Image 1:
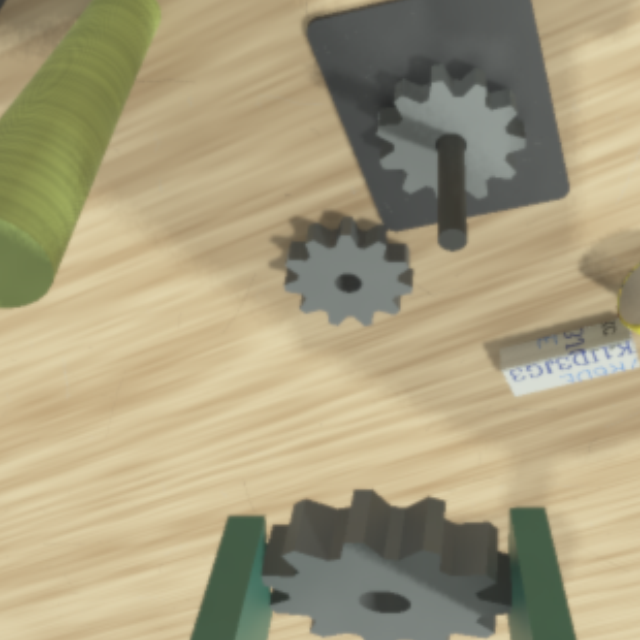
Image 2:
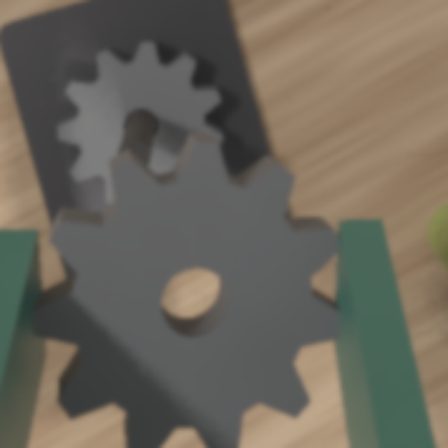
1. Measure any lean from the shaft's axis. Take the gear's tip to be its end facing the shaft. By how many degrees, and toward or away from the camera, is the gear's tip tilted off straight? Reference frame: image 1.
3 degrees, toward the camera.

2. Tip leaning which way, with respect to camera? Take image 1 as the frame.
Toward the camera.

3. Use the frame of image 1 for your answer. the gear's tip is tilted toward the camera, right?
yes

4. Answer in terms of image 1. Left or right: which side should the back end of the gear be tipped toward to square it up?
Right

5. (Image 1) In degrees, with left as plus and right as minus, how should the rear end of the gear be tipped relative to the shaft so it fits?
-5°

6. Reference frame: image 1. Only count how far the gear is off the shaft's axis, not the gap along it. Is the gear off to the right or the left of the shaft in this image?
The left

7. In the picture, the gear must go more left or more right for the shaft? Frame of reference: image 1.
More right

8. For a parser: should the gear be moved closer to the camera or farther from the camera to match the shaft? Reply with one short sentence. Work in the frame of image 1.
It should be moved farther from the camera.

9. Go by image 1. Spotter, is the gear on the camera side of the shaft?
Yes
